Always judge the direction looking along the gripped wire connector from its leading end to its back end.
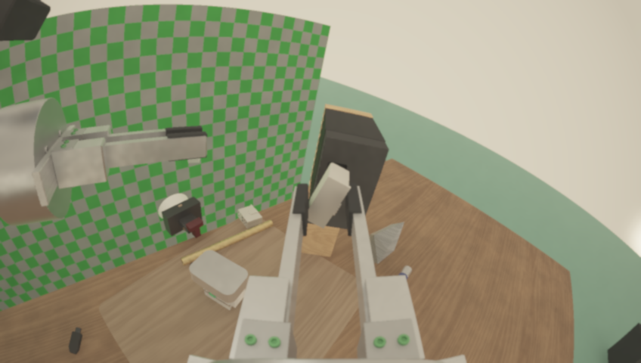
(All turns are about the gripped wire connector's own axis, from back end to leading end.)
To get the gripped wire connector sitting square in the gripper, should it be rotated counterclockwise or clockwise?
Clockwise
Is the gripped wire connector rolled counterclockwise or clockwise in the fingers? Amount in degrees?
Counterclockwise, 28 degrees
